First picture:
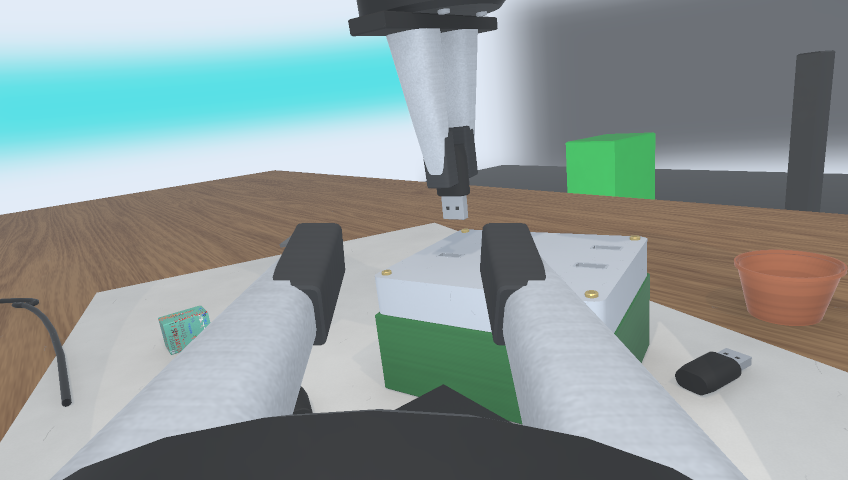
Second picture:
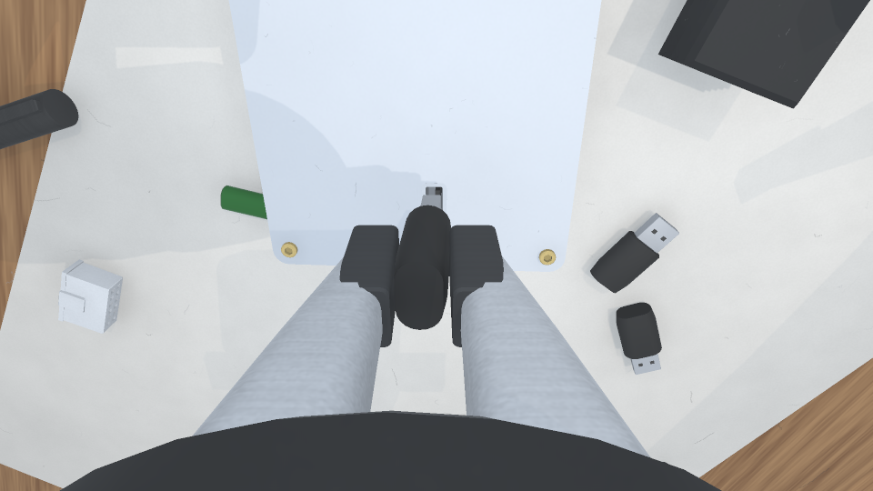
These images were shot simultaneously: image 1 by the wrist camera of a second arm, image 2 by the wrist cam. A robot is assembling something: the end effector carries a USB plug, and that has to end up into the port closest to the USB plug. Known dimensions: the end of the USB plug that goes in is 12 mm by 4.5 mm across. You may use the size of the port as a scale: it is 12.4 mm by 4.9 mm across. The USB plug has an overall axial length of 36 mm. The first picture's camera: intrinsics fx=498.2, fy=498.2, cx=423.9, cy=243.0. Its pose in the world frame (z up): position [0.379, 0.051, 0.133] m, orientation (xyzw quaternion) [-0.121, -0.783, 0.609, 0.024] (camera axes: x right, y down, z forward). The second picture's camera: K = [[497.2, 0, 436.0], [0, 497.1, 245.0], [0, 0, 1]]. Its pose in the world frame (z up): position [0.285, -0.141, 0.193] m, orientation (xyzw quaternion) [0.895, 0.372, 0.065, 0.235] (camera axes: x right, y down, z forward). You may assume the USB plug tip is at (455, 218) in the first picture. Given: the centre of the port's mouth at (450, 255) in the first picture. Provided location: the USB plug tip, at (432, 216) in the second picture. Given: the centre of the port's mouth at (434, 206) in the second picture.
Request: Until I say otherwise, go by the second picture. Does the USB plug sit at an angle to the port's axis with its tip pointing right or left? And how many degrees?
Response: 0°

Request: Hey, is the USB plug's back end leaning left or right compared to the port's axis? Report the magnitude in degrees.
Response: 0°

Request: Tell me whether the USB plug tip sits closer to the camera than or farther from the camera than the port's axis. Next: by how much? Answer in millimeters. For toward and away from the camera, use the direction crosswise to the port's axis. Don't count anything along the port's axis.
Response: 5.9 mm closer
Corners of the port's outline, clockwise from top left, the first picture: (437, 255), (442, 253), (462, 254), (458, 257)
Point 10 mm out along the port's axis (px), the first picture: (448, 236)
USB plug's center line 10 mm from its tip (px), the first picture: (454, 198)
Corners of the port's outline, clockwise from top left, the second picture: (425, 186), (442, 186), (442, 226), (426, 225)
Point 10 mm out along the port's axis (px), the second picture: (432, 221)
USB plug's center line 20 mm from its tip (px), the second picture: (425, 255)
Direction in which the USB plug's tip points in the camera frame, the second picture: [0.06, -0.46, 0.88]
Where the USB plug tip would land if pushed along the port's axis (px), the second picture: (436, 187)
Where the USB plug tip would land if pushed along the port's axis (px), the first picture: (459, 256)
